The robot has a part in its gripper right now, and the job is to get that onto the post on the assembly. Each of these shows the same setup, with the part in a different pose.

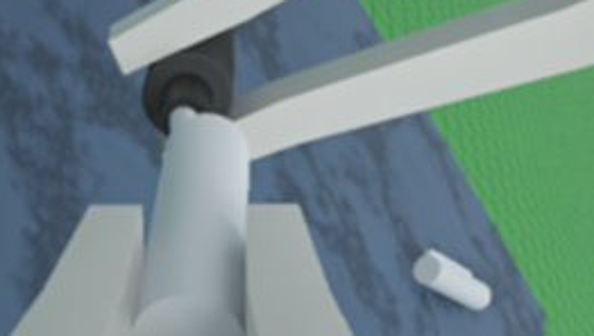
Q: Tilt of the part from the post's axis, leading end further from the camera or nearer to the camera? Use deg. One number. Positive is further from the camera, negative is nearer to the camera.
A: -2
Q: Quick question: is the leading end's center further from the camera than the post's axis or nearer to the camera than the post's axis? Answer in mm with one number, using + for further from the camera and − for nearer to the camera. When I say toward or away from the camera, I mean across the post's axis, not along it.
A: 1.5
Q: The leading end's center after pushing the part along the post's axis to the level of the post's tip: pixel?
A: [206, 151]

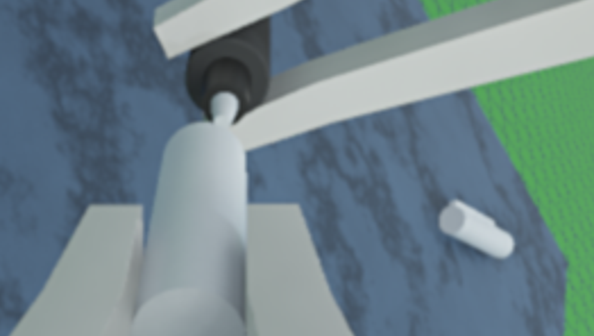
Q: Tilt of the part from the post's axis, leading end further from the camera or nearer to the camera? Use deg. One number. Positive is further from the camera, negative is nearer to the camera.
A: 4
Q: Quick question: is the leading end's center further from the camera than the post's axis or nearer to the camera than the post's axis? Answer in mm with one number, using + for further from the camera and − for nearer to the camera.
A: 0.7
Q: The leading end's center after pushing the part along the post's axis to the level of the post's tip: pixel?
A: [209, 125]

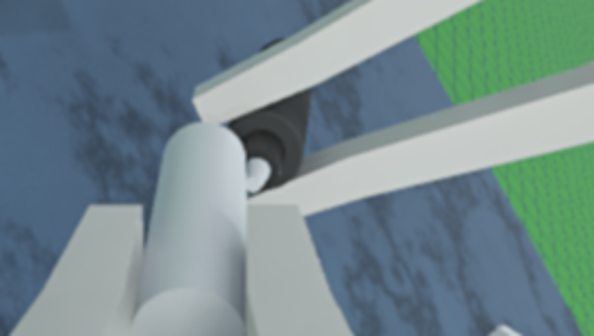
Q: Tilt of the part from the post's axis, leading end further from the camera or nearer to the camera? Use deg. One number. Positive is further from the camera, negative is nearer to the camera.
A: -3
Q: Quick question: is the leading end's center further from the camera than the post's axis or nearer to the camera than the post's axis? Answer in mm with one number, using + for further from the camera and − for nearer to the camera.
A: -6.5
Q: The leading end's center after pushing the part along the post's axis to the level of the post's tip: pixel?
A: [217, 131]

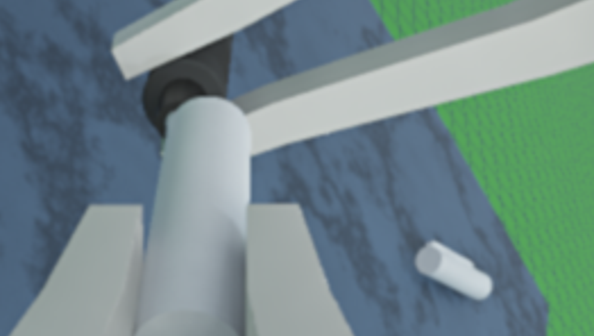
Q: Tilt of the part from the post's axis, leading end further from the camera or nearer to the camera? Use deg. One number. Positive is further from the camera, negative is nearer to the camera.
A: -6
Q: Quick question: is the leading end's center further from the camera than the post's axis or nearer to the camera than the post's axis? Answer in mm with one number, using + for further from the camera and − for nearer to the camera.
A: -7.6
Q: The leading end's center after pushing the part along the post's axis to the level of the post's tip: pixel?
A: [213, 101]
